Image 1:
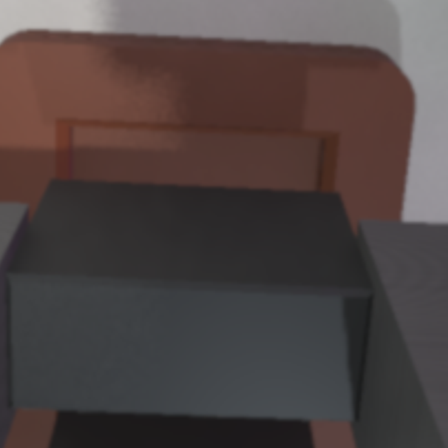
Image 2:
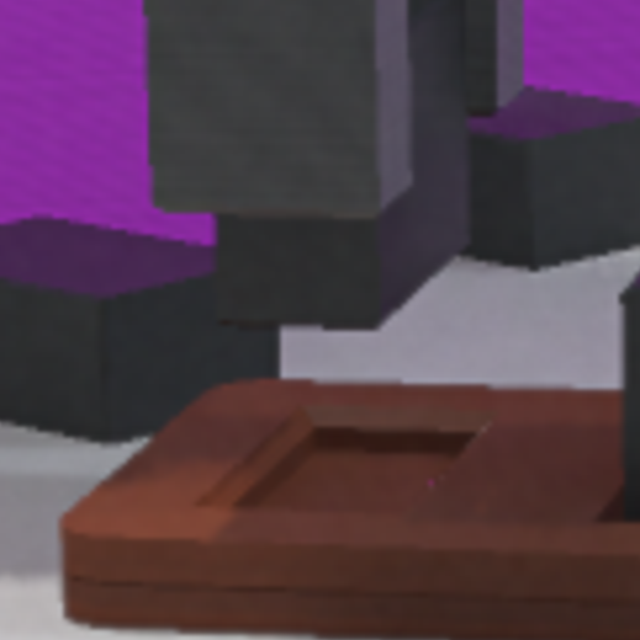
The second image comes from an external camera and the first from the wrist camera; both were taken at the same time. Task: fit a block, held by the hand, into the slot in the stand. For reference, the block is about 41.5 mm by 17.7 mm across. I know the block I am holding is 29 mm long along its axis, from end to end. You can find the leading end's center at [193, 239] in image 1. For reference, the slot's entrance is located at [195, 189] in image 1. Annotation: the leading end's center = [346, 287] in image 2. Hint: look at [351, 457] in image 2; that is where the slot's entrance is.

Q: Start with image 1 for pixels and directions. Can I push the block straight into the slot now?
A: Yes. It's lined up and straight, so slide it straight in.
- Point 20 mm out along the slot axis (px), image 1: [193, 243]
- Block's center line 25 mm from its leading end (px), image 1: [188, 332]
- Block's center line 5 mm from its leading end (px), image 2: [345, 241]
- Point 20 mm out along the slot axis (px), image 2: [346, 275]
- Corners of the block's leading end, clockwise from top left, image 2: [224, 326], [319, 246], [462, 250], [376, 331]
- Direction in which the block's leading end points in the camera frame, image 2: [0.01, 0.97, 0.26]
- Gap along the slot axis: 19 mm
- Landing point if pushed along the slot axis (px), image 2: [351, 457]
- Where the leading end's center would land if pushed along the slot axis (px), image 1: [195, 190]
